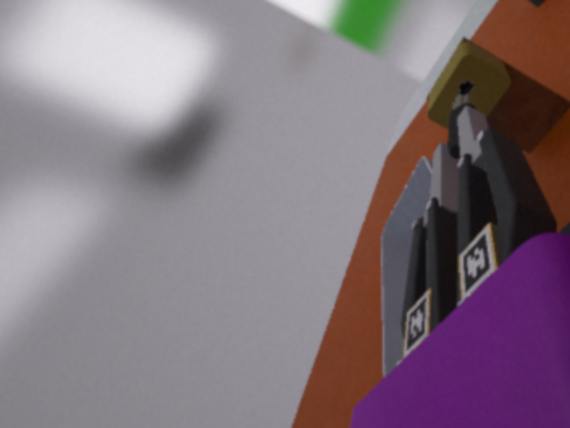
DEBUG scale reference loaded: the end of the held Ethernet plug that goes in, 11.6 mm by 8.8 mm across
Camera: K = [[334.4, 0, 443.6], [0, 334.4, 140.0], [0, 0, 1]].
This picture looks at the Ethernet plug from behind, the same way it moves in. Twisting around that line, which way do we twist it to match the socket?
Counterclockwise.
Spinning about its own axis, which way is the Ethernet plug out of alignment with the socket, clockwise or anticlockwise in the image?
It's out clockwise.
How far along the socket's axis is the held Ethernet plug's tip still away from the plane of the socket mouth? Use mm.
Hard to tell from this far: roughly 21 to 47 mm. A closer look would help.
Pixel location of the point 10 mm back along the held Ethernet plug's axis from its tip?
(462, 109)
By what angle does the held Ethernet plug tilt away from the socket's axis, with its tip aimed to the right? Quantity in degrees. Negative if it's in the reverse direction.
3.8
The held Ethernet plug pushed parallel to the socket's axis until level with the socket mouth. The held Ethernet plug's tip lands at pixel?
(461, 85)
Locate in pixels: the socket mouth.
(466, 88)
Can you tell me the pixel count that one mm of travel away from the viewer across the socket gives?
1.2
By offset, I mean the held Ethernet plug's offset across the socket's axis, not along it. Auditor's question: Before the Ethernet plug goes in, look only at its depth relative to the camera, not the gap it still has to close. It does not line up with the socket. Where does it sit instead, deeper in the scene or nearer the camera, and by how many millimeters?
Nearer the camera, 3 mm
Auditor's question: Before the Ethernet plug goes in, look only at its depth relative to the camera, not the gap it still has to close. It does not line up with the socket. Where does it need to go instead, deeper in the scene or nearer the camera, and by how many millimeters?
Deeper in the scene, 3 mm
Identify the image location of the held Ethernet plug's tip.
(463, 101)
